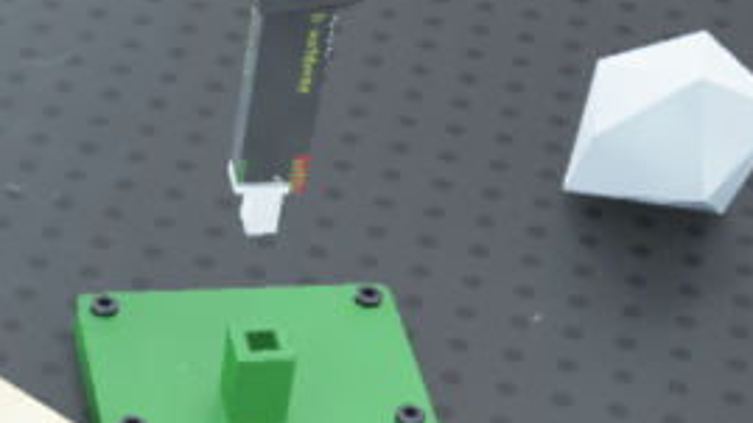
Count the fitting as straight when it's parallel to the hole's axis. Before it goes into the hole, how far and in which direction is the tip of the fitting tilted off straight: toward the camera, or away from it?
3.9° away from the camera
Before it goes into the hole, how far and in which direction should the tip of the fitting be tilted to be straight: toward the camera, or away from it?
3.9° toward the camera
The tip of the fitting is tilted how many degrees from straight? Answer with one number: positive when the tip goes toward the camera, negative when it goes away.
-3.9°
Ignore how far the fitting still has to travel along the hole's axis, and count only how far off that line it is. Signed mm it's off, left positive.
4.0 mm
